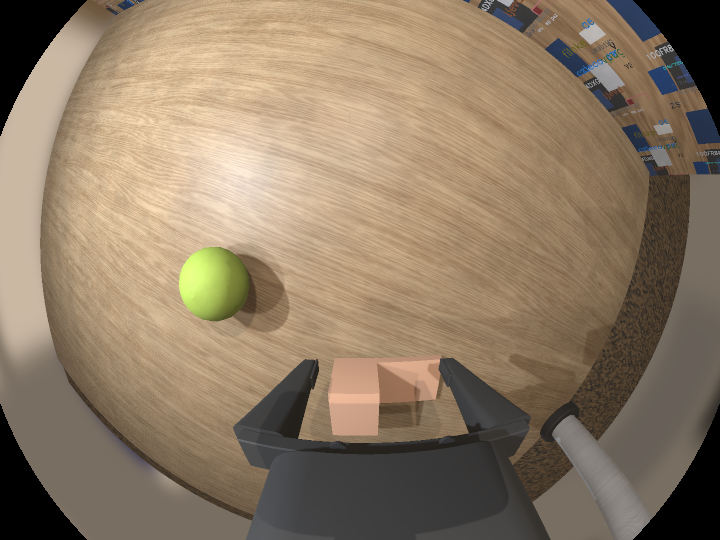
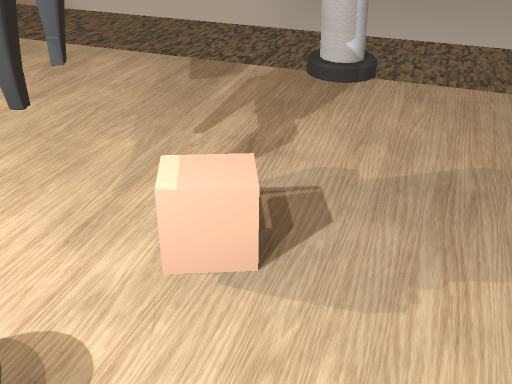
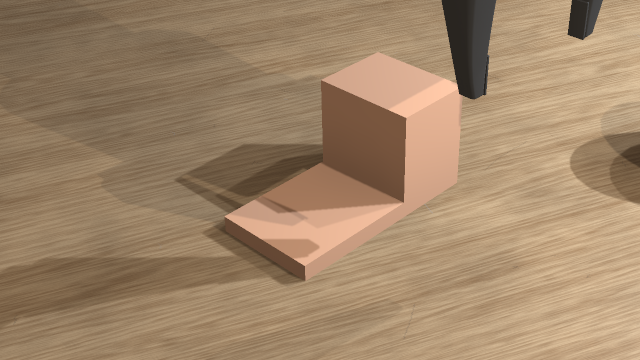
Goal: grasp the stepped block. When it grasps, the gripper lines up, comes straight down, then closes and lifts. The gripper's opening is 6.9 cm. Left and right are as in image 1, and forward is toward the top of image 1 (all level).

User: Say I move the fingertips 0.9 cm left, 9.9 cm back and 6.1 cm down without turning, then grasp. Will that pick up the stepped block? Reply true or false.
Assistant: true

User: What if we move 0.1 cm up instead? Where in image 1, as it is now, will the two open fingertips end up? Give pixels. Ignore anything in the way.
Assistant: (318, 365) and (439, 364)

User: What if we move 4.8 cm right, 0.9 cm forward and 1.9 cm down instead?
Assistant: (400, 337) and (497, 331)

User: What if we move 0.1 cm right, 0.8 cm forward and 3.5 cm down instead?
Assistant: (327, 326) and (427, 326)

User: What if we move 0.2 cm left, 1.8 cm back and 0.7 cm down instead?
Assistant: (318, 381) and (428, 380)
